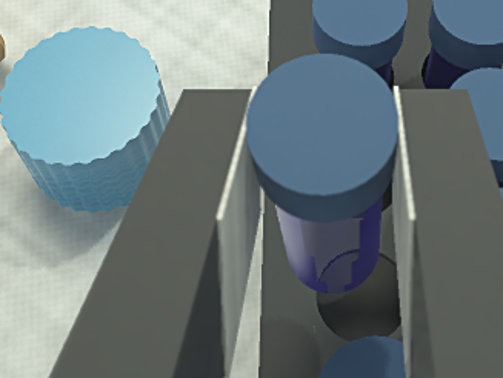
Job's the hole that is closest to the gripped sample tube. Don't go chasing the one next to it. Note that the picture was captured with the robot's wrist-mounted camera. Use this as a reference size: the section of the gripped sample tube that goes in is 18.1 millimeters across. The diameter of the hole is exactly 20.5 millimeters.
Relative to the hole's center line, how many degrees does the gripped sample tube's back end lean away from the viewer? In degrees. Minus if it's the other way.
-2.2
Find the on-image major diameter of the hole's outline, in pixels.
95
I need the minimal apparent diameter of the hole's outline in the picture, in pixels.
92
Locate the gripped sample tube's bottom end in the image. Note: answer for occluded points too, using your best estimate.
(333,247)
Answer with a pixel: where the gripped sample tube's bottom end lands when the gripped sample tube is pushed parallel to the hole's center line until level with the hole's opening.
(330,290)
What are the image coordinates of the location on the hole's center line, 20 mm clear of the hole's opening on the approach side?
(367,265)
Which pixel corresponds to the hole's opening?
(362,294)
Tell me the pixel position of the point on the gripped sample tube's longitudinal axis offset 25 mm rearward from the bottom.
(329,202)
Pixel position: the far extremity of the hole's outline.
(367,249)
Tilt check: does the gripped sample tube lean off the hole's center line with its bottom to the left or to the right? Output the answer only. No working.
right
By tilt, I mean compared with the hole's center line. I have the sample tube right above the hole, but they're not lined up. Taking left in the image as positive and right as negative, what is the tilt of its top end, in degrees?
2.4°
